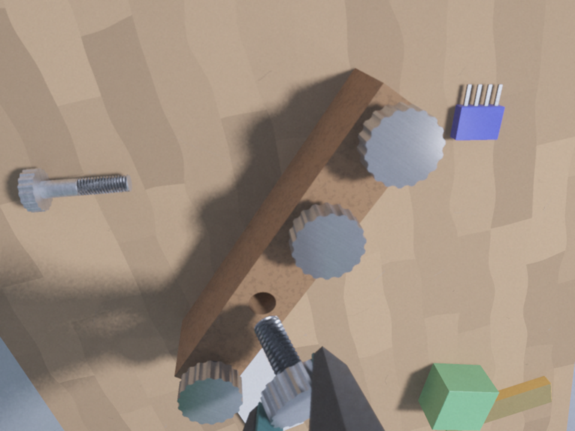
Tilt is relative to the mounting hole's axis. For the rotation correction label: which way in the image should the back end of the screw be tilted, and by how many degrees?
Left, 18°
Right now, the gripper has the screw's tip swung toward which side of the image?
Left
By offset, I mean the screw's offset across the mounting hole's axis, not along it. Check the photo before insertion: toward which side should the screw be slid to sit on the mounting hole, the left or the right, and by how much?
The left, 0.8 mm
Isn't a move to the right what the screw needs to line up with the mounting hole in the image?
No
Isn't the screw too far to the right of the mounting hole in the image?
Yes
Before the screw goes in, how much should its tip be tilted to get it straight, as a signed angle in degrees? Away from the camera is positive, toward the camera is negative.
+19°
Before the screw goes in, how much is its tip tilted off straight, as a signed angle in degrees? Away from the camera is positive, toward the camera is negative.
-19°
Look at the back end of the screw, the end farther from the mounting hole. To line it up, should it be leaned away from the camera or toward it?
Toward it
